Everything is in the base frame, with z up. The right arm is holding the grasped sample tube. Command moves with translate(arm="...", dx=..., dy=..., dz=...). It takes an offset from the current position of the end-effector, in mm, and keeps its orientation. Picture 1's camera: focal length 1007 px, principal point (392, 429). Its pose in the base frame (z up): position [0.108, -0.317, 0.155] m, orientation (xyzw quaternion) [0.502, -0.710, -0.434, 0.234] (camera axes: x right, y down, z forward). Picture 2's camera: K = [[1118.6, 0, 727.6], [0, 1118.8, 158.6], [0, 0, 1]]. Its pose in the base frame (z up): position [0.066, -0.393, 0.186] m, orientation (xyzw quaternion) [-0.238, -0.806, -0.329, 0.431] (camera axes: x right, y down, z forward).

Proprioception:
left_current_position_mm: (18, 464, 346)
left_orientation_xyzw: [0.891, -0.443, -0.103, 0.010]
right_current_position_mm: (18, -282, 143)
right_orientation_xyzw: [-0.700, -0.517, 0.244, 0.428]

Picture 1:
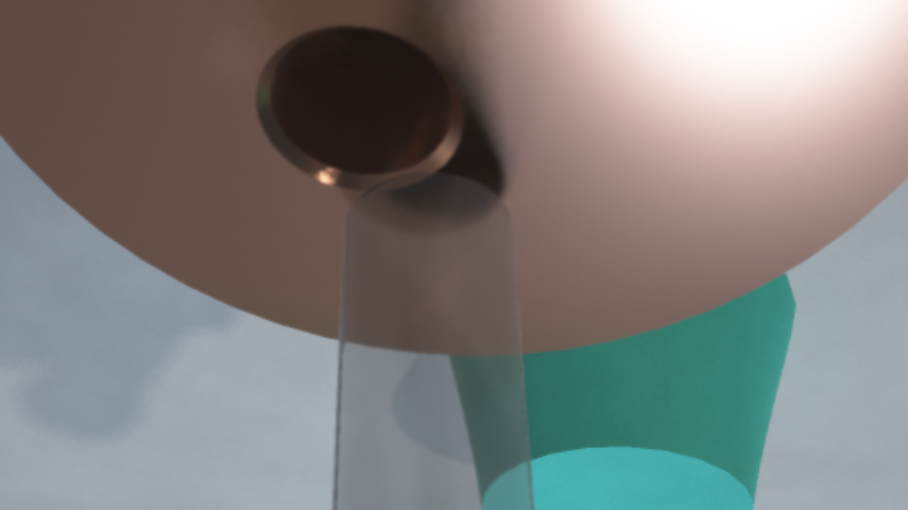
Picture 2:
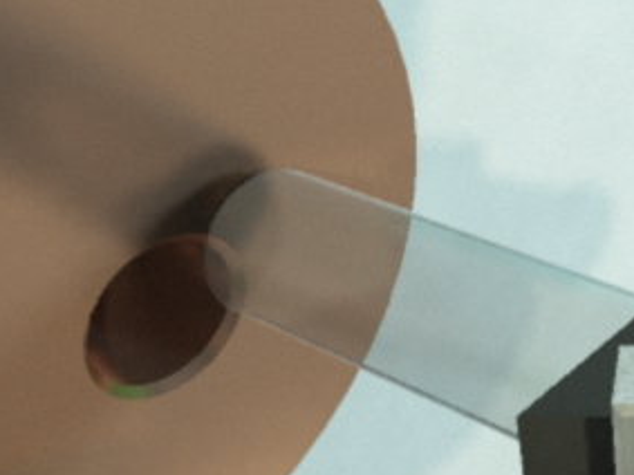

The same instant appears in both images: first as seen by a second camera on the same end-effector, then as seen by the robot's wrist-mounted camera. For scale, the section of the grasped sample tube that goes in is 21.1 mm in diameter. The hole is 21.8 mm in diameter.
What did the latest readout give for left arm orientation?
[0.891, -0.443, -0.103, 0.010]
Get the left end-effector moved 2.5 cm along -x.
translate(arm="left", dx=-25, dy=0, dz=0)
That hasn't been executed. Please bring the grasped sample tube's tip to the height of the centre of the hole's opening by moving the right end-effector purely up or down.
translate(arm="right", dx=0, dy=0, dz=-5)
